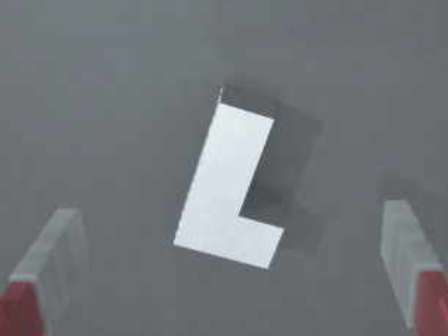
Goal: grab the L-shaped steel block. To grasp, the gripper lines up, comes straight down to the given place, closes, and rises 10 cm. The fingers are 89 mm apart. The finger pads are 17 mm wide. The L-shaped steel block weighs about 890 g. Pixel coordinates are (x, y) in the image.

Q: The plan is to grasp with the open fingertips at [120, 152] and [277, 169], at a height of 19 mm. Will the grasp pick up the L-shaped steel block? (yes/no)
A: yes
